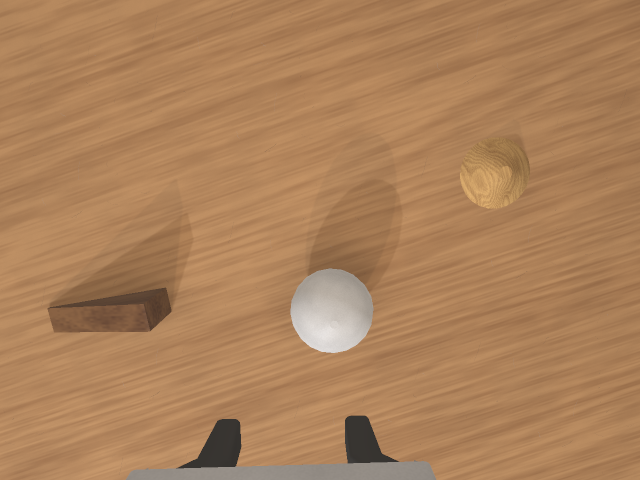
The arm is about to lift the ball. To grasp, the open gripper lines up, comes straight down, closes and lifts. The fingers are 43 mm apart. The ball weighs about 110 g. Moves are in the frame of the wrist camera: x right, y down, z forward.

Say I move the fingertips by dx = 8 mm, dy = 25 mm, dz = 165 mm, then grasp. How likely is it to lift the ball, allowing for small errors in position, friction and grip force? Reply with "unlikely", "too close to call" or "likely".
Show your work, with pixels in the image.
Open fingertips: (290, 367) and (342, 365)
Their height above the table: 48 mm
Way in: clear.
Between the pads: nothing. They close 4 mm to the side of it.
Answer: unlikely
